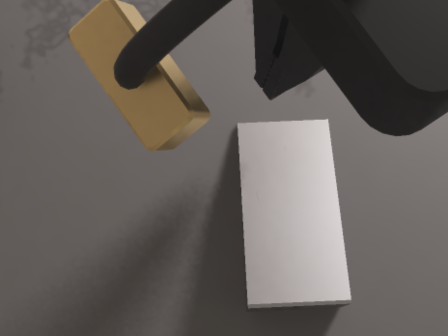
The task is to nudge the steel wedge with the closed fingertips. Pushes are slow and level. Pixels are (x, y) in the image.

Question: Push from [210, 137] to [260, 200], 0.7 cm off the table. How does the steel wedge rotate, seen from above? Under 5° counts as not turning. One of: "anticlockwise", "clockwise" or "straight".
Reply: clockwise
